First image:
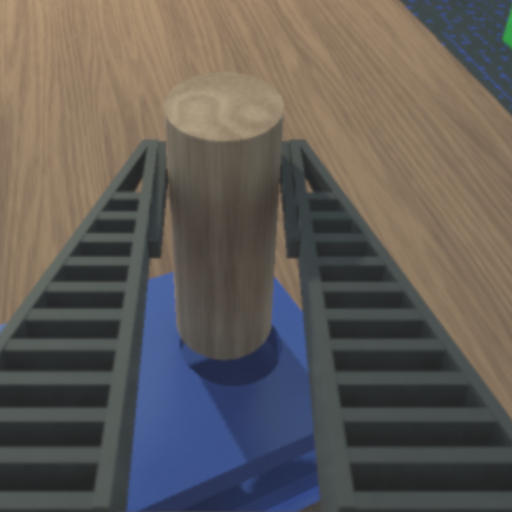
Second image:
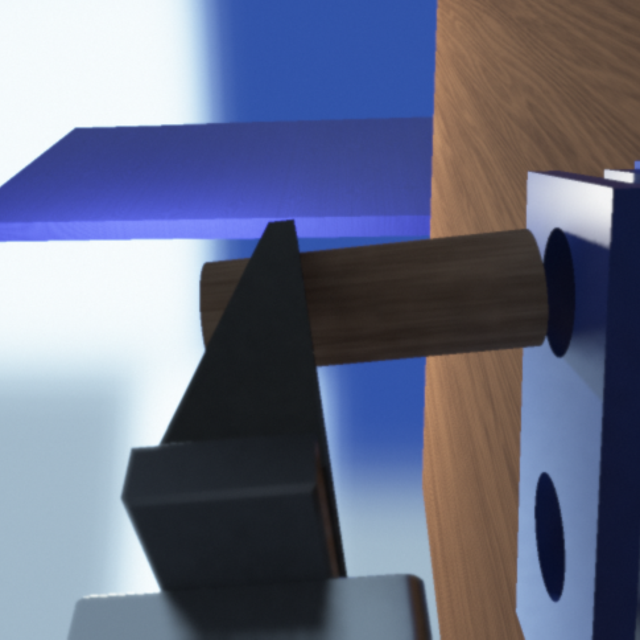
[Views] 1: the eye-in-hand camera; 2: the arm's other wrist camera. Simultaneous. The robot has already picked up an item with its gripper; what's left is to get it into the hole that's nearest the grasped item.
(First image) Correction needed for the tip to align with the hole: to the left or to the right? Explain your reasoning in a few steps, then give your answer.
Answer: Tip at (223, 319), hole at (230, 343)
Gap along the axis ≈ 3.5 mm
Pushed straight in, it lands at (222, 330)
Its miss has a component of 9.3 px to the left
Scale that way ≈ 4.31 px/mm
Offset = 9.3 / 4.31 = 2.2 mm
Final answer: Right
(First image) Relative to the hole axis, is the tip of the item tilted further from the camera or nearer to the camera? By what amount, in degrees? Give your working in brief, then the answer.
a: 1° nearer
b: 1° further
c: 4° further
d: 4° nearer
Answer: If it were straight, the item would be seen about 43° from end-on
It's seen about 39° from end-on
Its rear end leans 43 - 39 = 4° nearer to the camera, so its tip points further from the camera
Final answer: c
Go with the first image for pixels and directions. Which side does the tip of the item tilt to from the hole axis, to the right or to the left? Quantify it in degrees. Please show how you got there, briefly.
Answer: Tip at (223, 319)
50 mm back along its center line: (223, 150)
If it were straight, that would be at (241, 141)
The difference has a component of 15.9 px to the left
At about 5.17 px/mm, that's 15.9 / 5.17 = 3.1 mm
Its rear end leans asin(3.1 / 50) = 4° that way, so its tip points to the right
Final answer: Right, 4°
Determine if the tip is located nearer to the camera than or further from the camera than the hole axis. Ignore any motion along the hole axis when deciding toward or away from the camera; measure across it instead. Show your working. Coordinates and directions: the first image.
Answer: The first image: tip at (223, 319), hole at (230, 343)
The second image: tip at (531, 287), hole at (556, 292)
Let g be the gap along the axis, d the offset away from the first image's camera, and s the offset to the right in the first image
s ≈ -2.2 mm
In the first image it looks 5.1 mm out along the axis: 0.66 g + 0.75 d + 0.01 s = 5.1
In the second image it looks 4.4 mm out along the axis: 0.97 g + 0.18 d - 0.17 s = 4.4
Solving: g = 3.4 mm, d = 3.8 mm
Final answer: Further
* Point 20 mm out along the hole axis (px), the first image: (237, 280)
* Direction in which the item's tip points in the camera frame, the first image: [0.00, 0.80, 0.60]
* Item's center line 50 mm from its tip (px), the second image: (266, 313)
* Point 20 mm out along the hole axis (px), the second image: (444, 293)
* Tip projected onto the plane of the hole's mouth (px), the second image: (551, 287)
